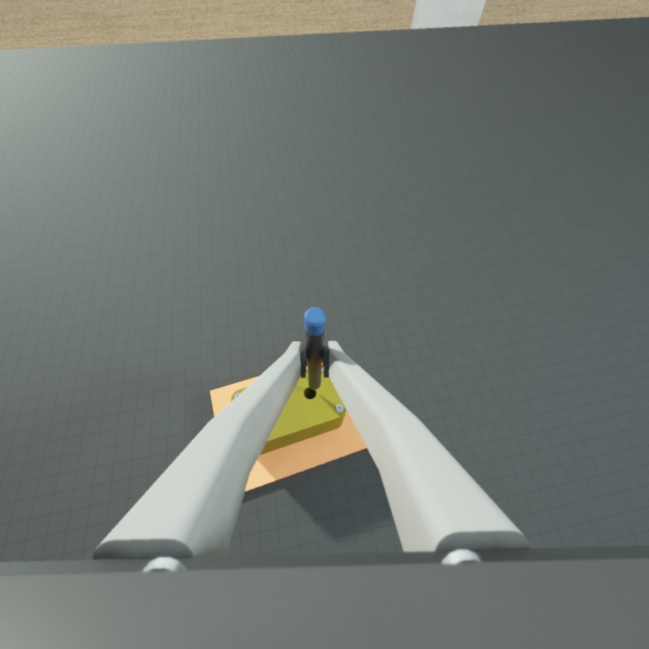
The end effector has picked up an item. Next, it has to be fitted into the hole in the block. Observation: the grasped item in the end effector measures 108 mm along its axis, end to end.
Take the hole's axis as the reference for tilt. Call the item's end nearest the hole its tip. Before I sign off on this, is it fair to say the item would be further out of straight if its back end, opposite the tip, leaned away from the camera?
No

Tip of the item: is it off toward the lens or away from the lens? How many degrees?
Away from the lens, 4°

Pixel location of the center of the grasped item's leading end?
(314, 389)

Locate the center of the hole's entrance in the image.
(310, 393)

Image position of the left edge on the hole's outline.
(303, 393)

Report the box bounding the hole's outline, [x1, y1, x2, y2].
[303, 386, 316, 399]

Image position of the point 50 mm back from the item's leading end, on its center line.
(314, 365)

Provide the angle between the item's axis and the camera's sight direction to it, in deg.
15°

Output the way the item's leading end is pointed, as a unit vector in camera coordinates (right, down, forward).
[-0.03, 0.44, 0.90]

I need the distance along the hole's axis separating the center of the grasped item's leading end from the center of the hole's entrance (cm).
0.23 cm

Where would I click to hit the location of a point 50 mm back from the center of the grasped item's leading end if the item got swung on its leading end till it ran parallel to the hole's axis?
(314, 360)

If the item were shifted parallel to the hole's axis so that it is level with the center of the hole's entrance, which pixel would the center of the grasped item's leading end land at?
(314, 391)
